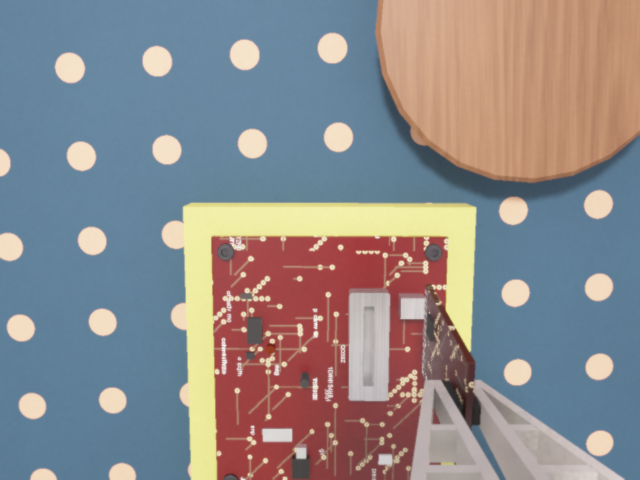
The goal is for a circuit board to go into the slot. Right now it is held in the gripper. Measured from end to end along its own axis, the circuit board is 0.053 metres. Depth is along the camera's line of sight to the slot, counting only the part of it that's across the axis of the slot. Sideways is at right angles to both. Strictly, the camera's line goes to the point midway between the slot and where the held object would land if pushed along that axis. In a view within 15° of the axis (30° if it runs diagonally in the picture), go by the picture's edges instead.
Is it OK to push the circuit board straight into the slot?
No. Tilt the circuit board's back end 4 deg closer to the camera, pivoting on its tip. Shift the circuit board 19.2 mm left and 13.0 mm farther from the camera. Then slide it straight in.

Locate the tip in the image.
(426, 329)

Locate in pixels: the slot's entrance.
(369, 347)

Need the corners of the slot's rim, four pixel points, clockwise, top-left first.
(364, 307), (374, 307), (373, 386), (363, 386)

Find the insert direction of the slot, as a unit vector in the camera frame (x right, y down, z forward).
[0.00, -0.15, 0.99]

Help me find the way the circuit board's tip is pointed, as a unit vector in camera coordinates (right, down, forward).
[0.00, -0.23, 0.97]

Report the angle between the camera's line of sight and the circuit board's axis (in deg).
23

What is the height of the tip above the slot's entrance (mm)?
40.7

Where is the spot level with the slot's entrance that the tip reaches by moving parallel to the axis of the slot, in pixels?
(406, 295)
